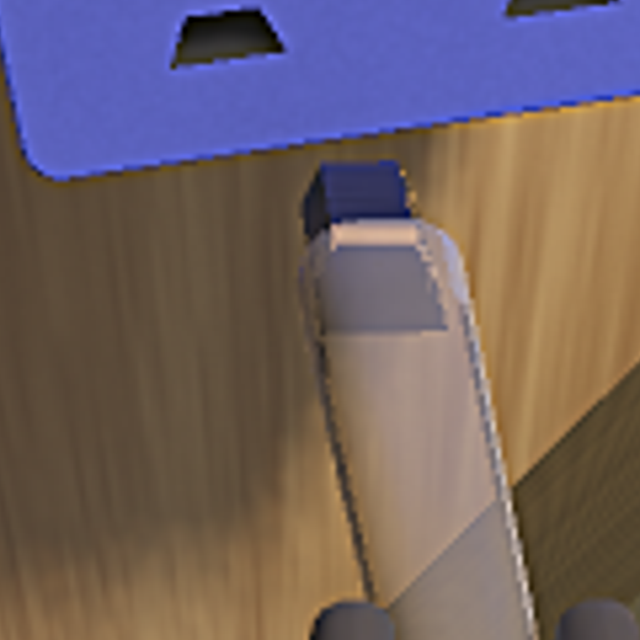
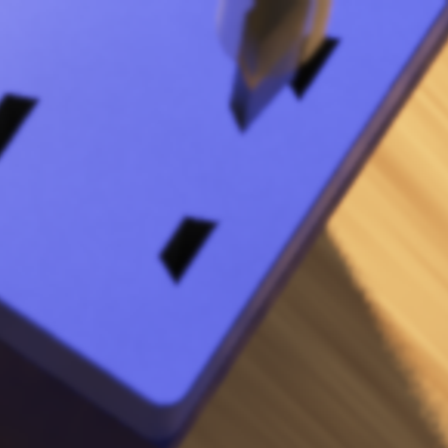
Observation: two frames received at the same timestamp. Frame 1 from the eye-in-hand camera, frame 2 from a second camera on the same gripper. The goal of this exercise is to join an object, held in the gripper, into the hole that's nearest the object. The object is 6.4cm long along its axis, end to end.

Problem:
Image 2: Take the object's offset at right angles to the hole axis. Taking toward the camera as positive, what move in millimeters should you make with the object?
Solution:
6 mm
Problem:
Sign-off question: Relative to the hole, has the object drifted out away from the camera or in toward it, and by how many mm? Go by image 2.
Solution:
Out away from the camera, 6 mm
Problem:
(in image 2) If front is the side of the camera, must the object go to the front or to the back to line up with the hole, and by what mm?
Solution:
To the front, 6 mm.
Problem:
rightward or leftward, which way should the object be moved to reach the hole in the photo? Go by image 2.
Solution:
leftward
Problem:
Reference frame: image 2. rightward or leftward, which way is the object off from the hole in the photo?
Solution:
rightward
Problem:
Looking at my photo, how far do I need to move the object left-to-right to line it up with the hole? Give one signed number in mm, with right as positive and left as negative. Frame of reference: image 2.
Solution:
-4 mm
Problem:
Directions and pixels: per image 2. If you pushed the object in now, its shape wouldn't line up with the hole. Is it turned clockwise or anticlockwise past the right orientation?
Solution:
It's turned clockwise past it.
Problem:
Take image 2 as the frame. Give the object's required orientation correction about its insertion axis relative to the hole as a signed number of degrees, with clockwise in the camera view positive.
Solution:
-7°
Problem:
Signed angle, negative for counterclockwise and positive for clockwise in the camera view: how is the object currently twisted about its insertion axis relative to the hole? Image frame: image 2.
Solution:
7°
